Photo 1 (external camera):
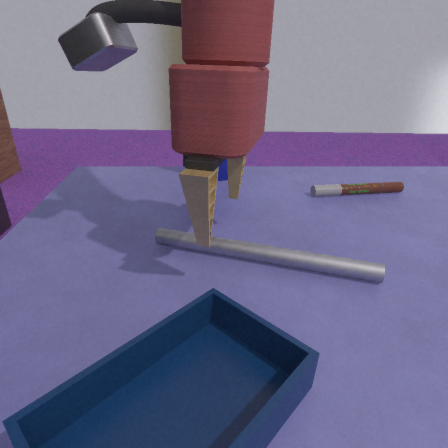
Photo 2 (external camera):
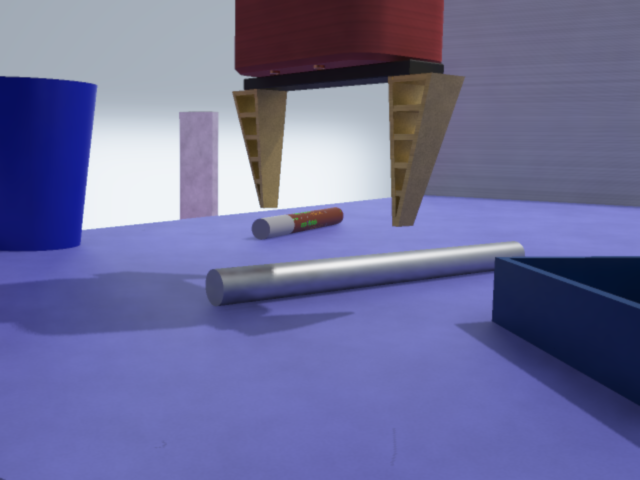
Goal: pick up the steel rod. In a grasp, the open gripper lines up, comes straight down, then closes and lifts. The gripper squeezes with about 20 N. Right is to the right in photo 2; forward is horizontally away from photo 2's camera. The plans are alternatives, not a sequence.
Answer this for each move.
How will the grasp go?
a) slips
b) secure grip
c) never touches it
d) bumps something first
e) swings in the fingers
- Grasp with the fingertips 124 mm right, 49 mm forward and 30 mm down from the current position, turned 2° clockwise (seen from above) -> e
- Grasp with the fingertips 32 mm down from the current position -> b
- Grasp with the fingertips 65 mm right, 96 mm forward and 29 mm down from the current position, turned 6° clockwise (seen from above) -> e
